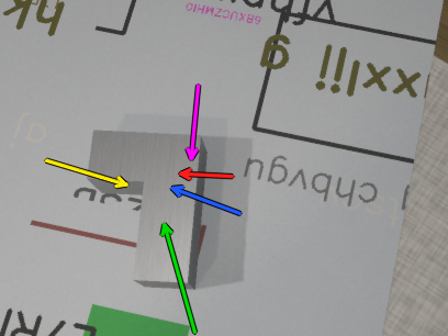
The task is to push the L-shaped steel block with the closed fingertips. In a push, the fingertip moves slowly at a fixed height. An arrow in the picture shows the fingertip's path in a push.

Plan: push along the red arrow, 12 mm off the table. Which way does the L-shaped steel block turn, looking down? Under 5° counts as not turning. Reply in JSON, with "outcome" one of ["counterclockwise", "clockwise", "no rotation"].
{"outcome": "counterclockwise"}
